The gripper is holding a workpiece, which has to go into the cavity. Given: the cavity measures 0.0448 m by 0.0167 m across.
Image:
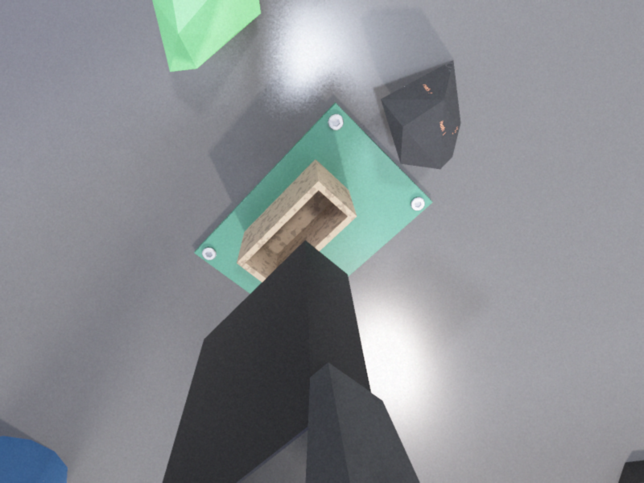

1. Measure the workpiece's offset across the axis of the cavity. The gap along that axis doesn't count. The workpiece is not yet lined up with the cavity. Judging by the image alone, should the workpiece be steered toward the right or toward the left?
Toward the right
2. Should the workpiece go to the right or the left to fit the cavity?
It should go to the right.
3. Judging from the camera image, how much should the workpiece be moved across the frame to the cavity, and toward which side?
6 mm toward the right
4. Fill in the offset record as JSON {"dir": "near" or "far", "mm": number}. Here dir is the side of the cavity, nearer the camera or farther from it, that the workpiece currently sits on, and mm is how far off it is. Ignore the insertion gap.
{"dir": "near", "mm": 8}
